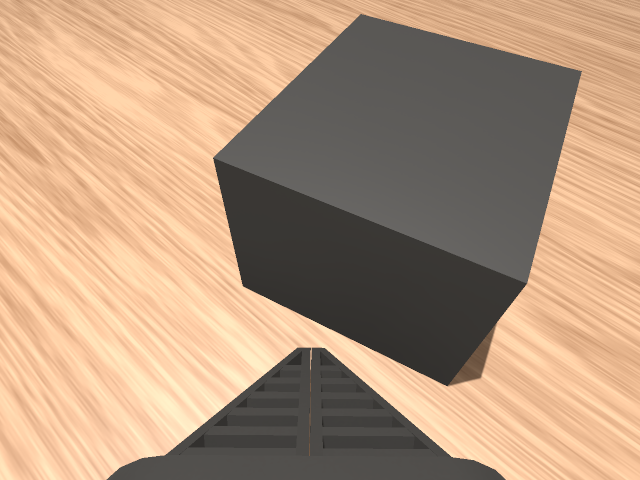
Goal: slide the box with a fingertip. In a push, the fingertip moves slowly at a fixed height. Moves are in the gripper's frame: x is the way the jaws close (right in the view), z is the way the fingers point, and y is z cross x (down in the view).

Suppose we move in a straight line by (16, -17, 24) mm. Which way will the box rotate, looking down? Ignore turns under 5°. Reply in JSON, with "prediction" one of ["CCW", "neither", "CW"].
{"prediction": "neither"}
